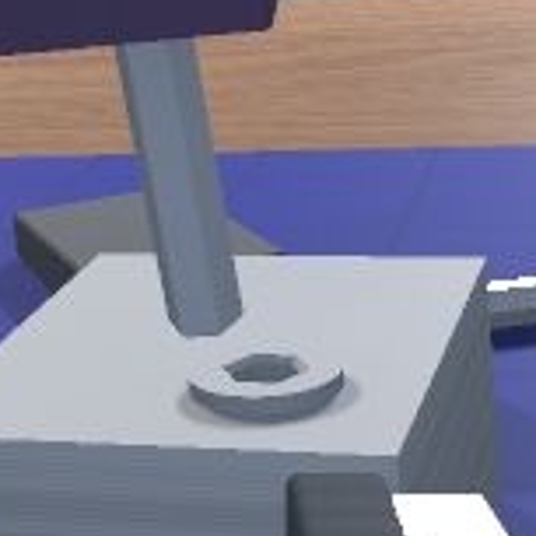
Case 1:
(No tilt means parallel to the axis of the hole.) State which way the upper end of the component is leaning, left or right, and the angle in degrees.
Left, 5 degrees

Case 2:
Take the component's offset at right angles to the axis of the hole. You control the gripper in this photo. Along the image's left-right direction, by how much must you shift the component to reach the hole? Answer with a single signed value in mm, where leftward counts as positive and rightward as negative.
-5 mm

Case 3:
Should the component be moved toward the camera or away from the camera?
away from the camera

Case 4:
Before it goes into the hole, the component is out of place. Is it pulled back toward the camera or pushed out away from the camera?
Pulled back

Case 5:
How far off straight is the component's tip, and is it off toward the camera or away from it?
13°, away from the camera

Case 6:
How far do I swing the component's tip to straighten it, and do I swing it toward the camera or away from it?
13°, toward the camera
